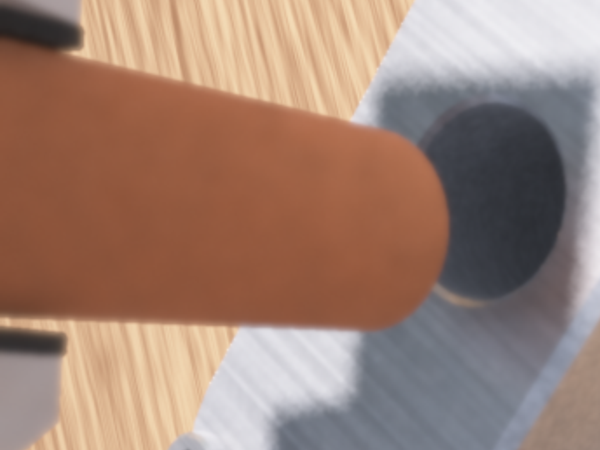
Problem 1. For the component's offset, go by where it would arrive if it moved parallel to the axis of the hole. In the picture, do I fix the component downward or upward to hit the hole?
Fix it upward in the picture.
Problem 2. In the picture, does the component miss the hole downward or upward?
It misses downward in the picture.
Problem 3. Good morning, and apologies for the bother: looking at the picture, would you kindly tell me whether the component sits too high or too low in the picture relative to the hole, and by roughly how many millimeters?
Too low, by 4 mm
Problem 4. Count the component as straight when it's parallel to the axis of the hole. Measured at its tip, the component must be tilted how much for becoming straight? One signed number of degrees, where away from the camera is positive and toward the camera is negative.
-5.1°
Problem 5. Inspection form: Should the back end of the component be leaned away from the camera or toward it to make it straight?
The back end should be leaned 5.1° away from the camera.
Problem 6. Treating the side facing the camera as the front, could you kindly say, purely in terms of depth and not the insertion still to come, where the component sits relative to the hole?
Behind it
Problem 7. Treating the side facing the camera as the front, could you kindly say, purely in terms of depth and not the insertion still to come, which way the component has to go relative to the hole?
Toward the front
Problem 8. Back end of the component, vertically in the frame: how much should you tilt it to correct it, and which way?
2.3°, up
